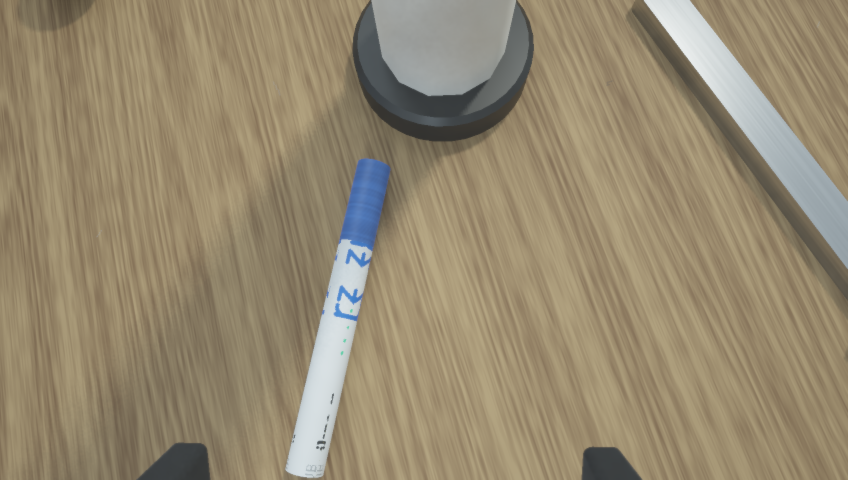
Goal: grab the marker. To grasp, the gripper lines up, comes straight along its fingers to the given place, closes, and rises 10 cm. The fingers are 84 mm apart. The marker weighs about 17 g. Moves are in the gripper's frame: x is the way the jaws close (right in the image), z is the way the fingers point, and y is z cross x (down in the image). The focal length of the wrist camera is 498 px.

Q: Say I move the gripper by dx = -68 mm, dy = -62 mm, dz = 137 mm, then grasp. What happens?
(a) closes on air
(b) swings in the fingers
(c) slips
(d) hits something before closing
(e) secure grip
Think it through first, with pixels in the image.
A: Open fingertips: (185, 166) and (361, 165)
Their height above the table: 15 mm
Way in: a finger hits the marker at (367, 180).
Answer: d
